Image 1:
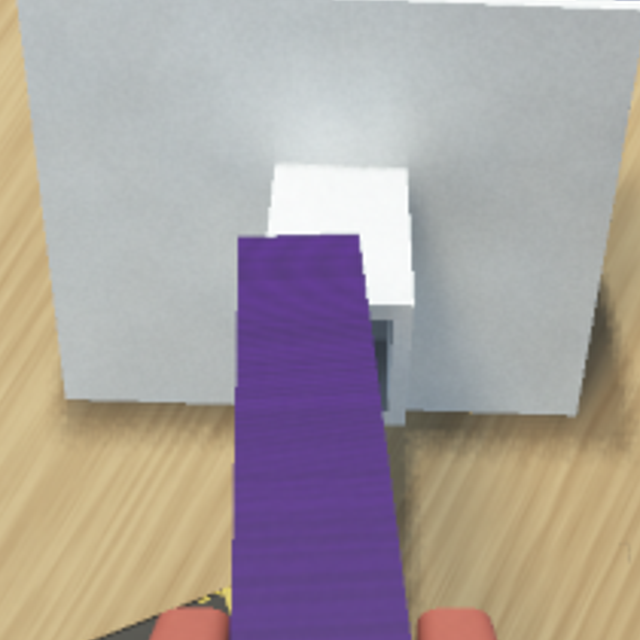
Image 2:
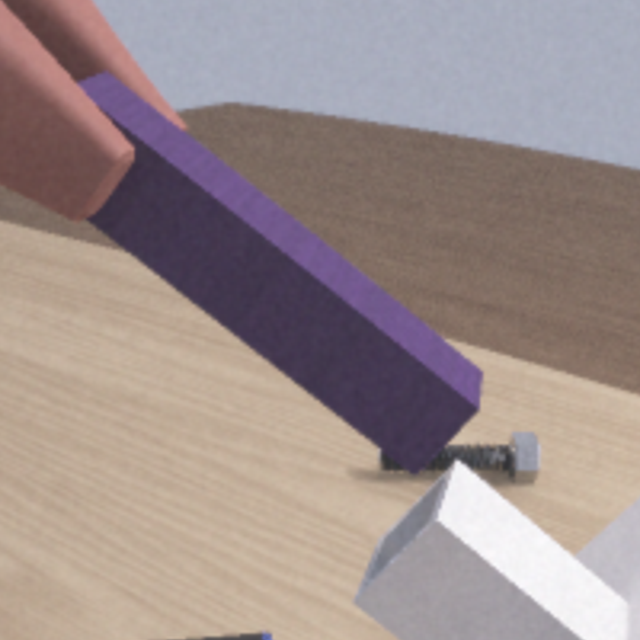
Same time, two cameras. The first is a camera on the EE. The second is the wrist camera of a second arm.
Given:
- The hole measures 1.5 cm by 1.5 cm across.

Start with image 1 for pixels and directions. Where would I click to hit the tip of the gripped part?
(300, 283)

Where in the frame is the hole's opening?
(334, 365)

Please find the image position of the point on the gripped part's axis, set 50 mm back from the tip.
(316, 581)

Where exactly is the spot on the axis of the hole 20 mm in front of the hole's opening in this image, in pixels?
(331, 463)

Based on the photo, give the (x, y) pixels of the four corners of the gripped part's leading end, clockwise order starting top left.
(238, 235), (359, 230), (359, 329), (245, 334)

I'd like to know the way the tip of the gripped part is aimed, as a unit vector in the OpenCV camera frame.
[-0.07, -0.59, 0.80]

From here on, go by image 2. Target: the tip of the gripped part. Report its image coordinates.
(451, 424)

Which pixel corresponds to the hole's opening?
(405, 529)

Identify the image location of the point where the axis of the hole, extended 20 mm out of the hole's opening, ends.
(304, 446)

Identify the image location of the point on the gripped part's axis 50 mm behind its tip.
(184, 212)

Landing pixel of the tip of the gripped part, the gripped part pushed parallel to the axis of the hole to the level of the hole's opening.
(479, 447)

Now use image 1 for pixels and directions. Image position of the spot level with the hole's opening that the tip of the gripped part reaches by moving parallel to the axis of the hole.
(302, 259)

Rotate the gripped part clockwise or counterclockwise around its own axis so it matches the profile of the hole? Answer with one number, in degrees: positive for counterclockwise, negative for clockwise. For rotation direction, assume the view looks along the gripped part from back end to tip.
-2.3

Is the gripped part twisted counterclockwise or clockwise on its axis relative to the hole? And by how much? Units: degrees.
counterclockwise, 2.3 deg

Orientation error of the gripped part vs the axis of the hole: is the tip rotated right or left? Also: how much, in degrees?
left, 3.9 deg

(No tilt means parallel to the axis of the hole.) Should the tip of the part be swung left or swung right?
It should be swung right.

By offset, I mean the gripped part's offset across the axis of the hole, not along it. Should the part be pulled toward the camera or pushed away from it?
pushed

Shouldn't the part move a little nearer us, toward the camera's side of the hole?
No
